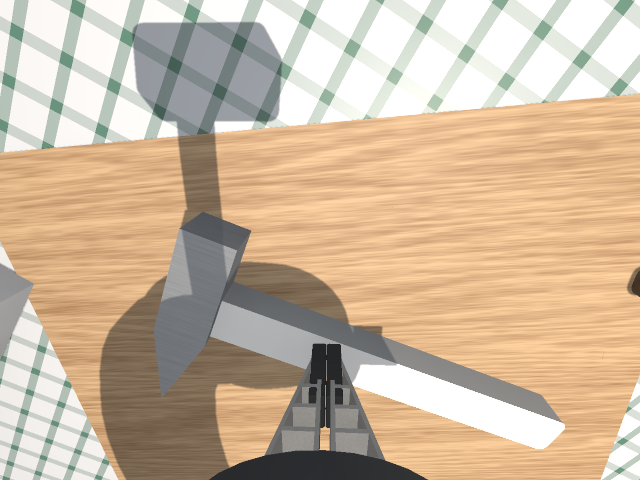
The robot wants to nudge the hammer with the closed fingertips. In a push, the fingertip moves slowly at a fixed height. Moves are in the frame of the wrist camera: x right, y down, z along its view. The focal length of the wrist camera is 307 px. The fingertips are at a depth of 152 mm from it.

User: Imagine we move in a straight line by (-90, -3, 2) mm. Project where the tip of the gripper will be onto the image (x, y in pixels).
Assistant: (147, 350)

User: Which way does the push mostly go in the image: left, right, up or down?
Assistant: left

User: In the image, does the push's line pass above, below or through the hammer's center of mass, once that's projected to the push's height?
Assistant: Below it

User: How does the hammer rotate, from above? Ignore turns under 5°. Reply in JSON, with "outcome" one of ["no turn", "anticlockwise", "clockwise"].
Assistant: {"outcome": "clockwise"}
